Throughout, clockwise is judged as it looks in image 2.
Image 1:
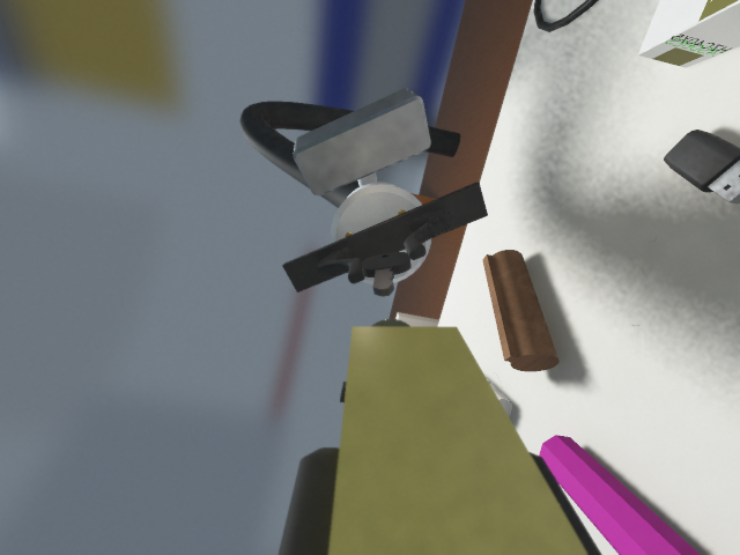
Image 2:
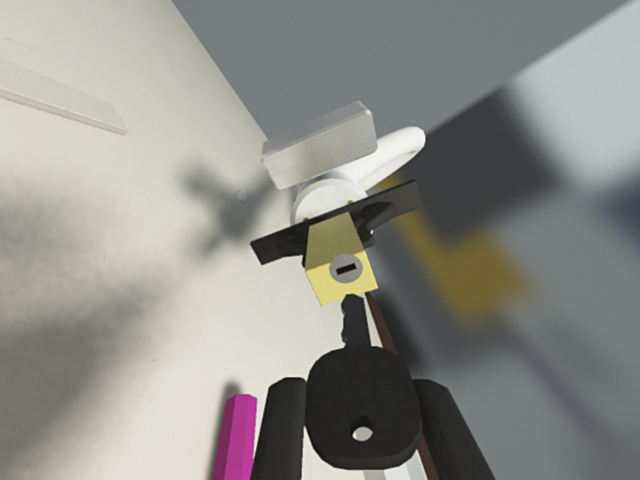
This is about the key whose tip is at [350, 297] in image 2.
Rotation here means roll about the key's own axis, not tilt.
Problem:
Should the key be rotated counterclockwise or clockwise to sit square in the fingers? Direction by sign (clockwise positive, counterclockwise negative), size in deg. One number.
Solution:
13

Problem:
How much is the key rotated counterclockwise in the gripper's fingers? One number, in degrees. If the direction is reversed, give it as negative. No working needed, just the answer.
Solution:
13
